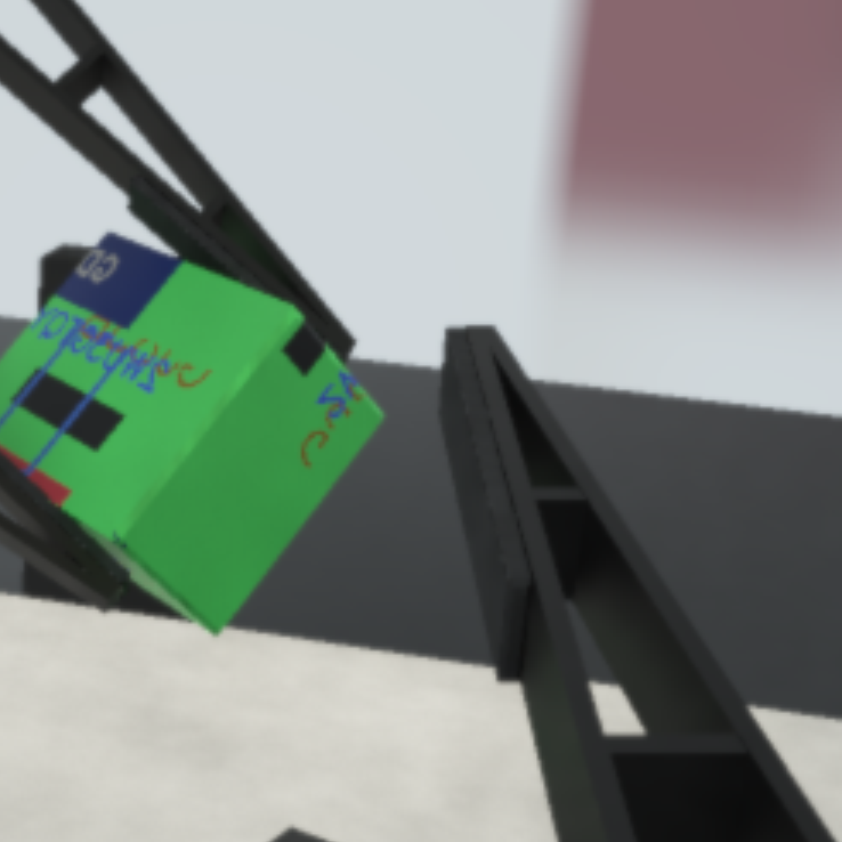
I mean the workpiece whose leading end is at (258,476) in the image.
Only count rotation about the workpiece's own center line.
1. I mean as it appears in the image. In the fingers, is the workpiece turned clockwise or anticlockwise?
Anticlockwise
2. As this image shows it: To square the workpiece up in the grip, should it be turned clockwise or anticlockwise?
Clockwise
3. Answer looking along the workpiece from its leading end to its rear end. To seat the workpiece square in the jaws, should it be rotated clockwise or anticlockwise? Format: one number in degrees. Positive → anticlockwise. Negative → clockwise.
-8.6
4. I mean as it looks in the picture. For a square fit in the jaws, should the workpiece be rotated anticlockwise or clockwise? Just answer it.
Clockwise
